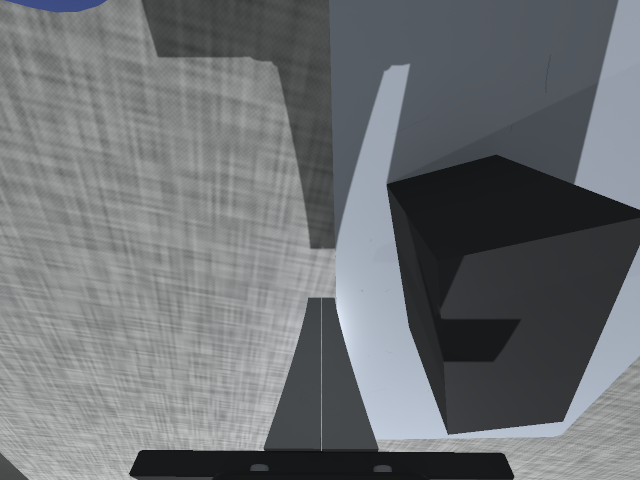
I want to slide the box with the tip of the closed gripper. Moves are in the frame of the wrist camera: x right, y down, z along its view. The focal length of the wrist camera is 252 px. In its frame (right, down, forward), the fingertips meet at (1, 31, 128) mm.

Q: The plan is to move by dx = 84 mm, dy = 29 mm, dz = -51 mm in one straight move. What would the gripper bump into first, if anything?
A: The box
